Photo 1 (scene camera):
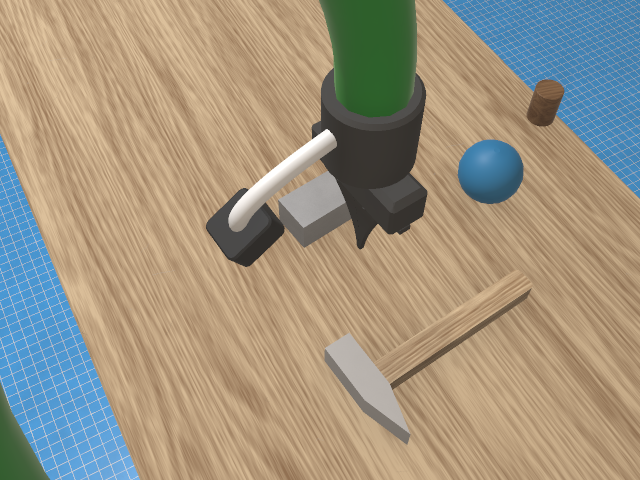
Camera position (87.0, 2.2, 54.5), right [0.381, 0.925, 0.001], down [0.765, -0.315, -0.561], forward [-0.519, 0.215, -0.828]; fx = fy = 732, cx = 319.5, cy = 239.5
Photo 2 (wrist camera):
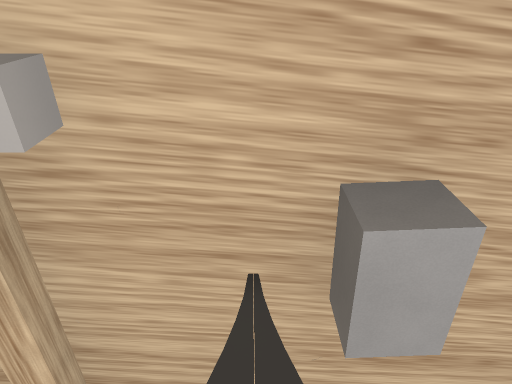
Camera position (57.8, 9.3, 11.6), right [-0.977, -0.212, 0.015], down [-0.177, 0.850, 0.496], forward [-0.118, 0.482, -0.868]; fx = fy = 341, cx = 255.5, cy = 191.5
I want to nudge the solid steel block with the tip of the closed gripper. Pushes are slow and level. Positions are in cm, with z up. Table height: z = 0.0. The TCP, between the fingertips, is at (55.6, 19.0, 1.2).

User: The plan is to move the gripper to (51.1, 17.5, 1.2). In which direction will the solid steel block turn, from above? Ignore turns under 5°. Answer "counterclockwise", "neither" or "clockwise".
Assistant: neither
